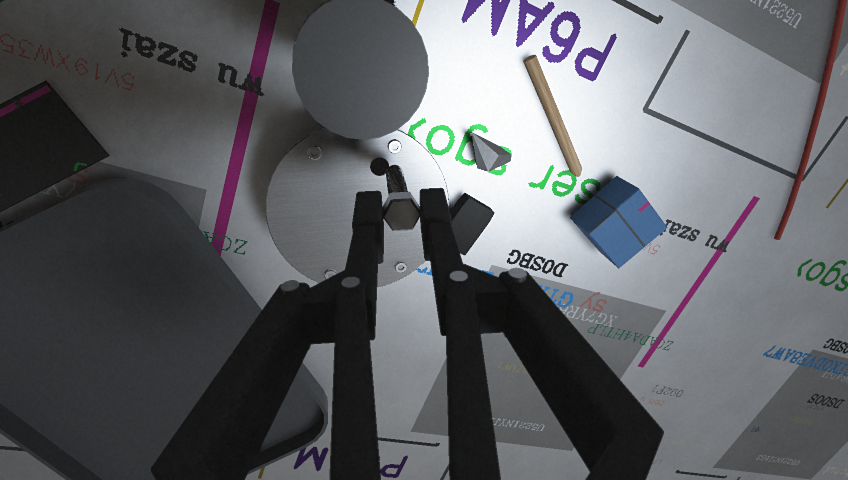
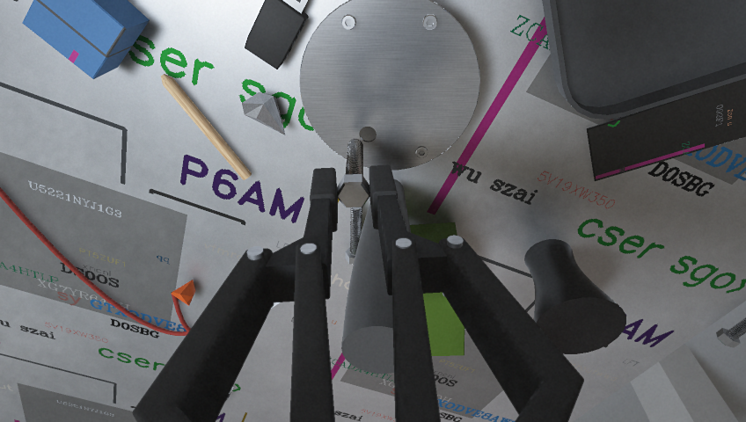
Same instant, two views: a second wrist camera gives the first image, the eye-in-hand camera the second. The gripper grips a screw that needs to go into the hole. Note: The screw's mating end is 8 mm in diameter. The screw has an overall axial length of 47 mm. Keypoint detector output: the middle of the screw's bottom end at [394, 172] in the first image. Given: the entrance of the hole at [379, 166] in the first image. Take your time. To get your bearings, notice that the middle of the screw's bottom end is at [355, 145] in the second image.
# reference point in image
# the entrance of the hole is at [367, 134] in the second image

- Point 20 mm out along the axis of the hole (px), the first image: [384, 180]
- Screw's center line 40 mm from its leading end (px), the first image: [400, 207]
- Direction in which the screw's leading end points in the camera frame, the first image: [-0.11, -0.45, 0.88]
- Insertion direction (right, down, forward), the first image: [-0.19, -0.44, 0.88]
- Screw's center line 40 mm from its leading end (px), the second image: [353, 186]
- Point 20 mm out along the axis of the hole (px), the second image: [364, 151]
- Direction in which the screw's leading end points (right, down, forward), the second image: [-0.02, -0.57, 0.82]
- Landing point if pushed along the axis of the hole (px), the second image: [357, 135]
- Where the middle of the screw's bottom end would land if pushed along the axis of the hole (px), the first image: [391, 164]
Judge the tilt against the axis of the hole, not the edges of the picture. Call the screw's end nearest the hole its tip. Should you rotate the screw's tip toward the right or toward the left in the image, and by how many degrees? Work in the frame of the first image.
Toward the left, 4°
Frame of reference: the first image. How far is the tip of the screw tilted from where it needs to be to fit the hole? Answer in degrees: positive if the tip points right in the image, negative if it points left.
+4°
